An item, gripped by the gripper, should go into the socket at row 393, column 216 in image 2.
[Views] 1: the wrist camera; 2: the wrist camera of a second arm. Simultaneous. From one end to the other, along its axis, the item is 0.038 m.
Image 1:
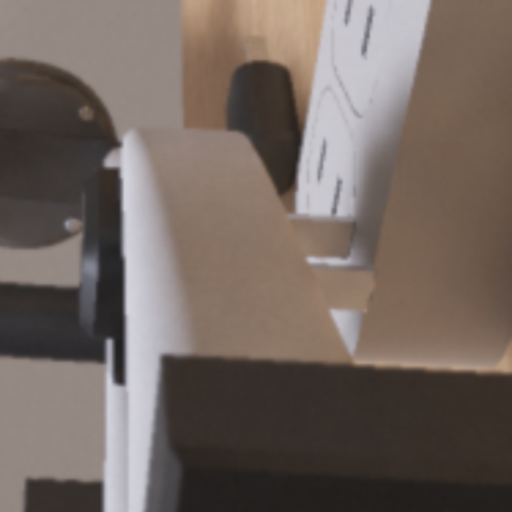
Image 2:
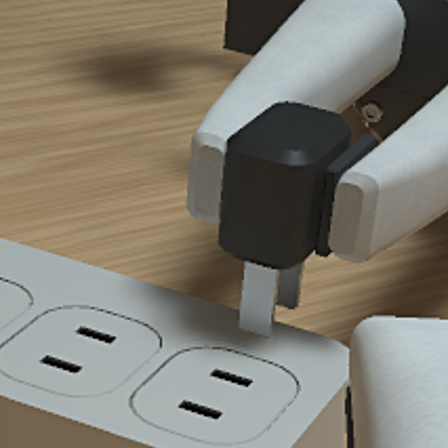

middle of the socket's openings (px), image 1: (328, 179)
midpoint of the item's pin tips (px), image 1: (361, 262)
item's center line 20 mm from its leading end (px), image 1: (215, 255)
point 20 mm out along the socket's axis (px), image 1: (203, 172)
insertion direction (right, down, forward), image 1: [1.00, 0.05, -0.02]
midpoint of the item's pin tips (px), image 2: (268, 319)
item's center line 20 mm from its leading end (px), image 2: (280, 221)
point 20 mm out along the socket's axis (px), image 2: (225, 291)
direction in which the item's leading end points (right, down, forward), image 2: [-0.09, 0.80, 0.59]
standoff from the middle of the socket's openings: 1.0 mm
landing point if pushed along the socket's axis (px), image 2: (268, 323)
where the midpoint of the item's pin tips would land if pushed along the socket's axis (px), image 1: (369, 263)
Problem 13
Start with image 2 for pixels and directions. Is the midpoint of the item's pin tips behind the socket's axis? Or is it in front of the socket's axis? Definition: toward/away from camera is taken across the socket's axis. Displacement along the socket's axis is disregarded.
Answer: behind
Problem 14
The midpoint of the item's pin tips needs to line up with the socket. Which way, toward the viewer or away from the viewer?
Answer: toward
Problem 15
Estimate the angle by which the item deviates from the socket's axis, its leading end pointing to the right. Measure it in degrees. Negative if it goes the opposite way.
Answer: 0.1
